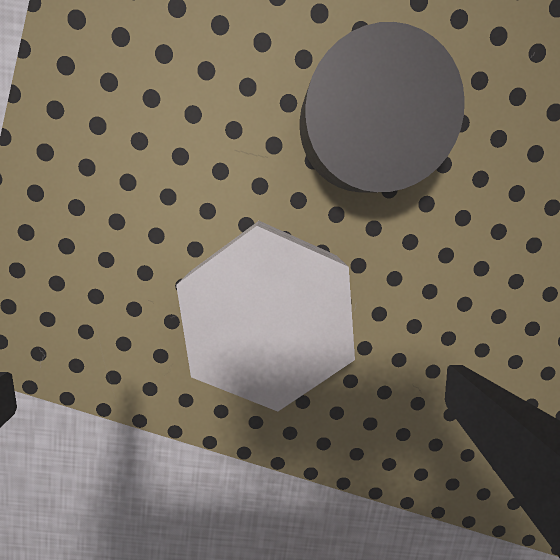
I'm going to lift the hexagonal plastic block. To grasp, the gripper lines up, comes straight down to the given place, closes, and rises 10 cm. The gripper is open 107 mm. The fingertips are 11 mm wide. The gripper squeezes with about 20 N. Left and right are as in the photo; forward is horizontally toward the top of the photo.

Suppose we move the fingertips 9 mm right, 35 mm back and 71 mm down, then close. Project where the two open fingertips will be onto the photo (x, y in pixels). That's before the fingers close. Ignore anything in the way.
[147, 388] and [392, 383]

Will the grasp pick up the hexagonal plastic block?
No.
